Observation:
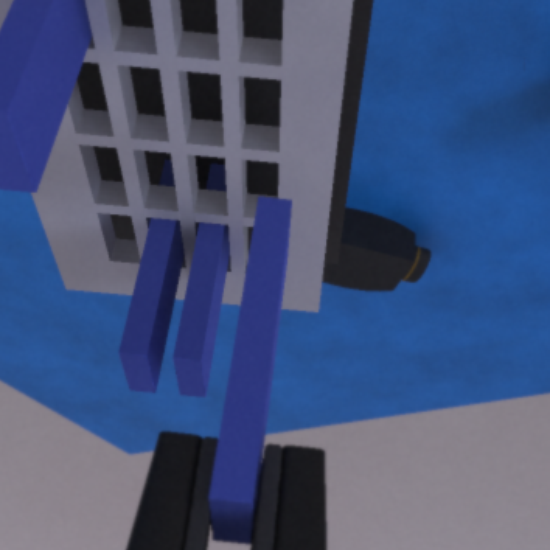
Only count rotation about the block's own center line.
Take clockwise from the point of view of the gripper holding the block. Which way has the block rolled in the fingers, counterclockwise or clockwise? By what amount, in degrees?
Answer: counterclockwise, 3 degrees
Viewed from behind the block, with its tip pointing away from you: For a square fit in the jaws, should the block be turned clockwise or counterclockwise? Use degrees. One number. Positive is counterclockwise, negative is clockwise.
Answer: -3
